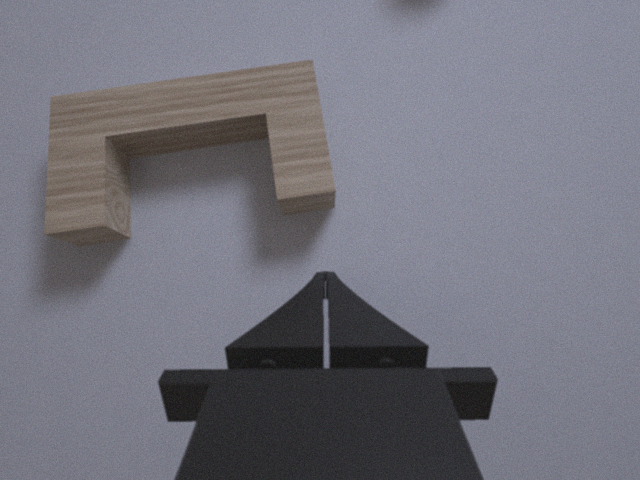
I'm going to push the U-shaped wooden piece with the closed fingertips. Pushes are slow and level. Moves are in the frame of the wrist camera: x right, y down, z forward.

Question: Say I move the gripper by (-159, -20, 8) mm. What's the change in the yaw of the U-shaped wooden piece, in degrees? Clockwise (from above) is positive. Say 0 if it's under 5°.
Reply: 0

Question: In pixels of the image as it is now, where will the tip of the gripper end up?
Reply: (22, 236)
